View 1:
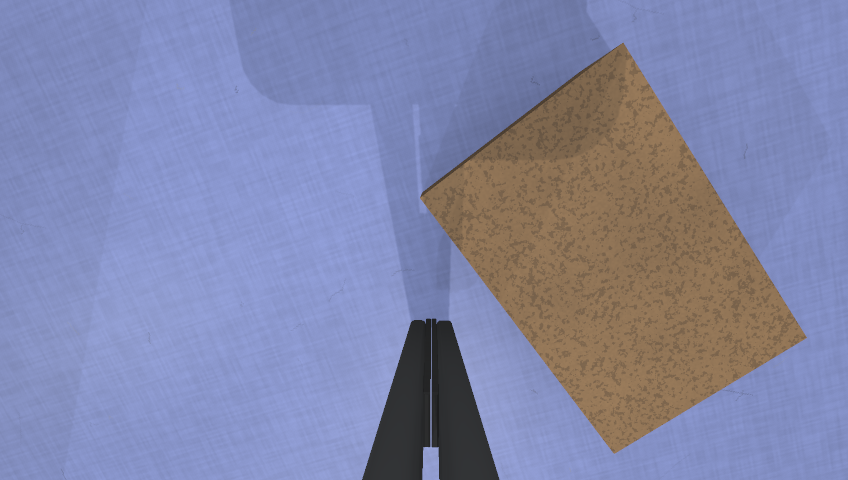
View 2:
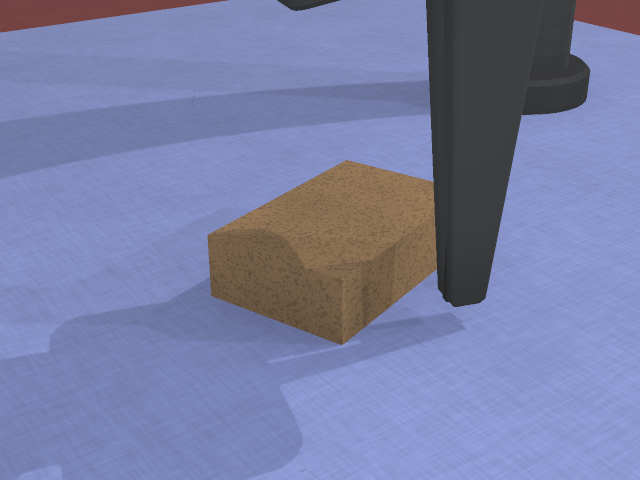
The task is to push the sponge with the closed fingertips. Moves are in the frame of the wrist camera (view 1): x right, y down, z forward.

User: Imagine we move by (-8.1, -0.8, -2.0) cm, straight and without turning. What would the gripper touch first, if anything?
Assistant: Nothing

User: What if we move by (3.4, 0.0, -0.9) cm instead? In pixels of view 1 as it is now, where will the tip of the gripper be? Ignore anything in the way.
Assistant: (545, 345)
